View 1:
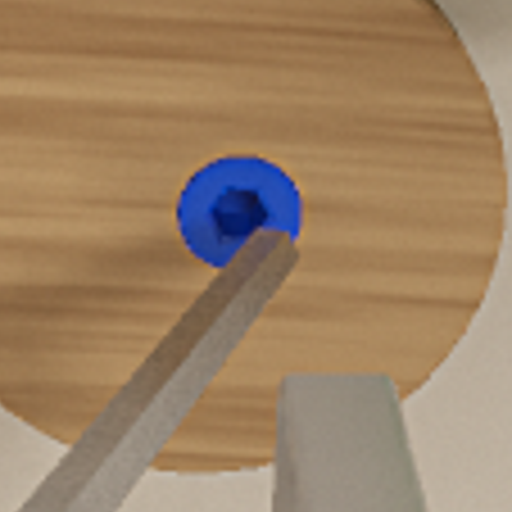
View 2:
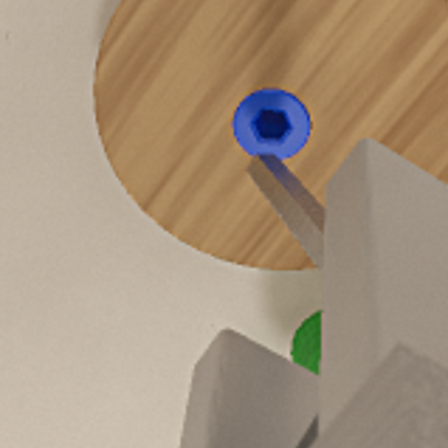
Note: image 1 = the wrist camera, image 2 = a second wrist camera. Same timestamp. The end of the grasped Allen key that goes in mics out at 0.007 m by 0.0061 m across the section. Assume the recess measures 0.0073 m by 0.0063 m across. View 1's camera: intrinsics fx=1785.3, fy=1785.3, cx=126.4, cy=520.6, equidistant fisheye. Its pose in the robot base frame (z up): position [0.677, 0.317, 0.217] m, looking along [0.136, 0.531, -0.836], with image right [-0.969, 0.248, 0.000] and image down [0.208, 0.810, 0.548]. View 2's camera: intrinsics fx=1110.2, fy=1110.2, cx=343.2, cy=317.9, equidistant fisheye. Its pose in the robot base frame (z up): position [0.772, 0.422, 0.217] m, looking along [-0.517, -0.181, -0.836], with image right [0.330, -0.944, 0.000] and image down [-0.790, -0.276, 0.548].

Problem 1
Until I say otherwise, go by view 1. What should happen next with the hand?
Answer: Swing the grasped Allen key's tail end 16° right and 10° away from the camera, pivoting on its tip. Twist it 3° clockwise, as seen from its tail end. Move the grasped Allen key 0.0031 m left and 0.0005 m away from the camera. Then guide it straight in.
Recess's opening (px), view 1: (240, 216)
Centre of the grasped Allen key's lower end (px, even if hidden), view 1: (272, 252)
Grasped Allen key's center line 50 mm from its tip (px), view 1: (146, 412)
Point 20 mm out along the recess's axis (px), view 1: (250, 286)
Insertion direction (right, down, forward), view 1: [0.00, -0.55, 0.84]
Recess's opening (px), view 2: (271, 126)
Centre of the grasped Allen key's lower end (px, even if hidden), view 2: (264, 168)
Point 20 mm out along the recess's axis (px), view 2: (265, 169)
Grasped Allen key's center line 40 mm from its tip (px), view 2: (313, 228)
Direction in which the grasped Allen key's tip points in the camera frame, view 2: [-0.26, -0.36, 0.90]
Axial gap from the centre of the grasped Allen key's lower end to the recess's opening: 0.0130 m
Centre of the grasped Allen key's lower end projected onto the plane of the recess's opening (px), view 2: (268, 140)
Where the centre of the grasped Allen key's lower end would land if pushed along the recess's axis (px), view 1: (264, 209)

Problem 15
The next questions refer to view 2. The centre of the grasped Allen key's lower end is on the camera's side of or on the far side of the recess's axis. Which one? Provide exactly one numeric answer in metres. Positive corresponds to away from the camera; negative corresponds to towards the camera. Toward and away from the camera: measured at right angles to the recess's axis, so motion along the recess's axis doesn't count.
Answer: 0.0031

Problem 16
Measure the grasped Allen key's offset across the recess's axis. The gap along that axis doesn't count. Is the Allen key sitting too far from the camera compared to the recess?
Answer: Yes

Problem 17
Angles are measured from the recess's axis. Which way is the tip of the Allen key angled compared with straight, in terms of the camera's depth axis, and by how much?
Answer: Away from the camera, 14°
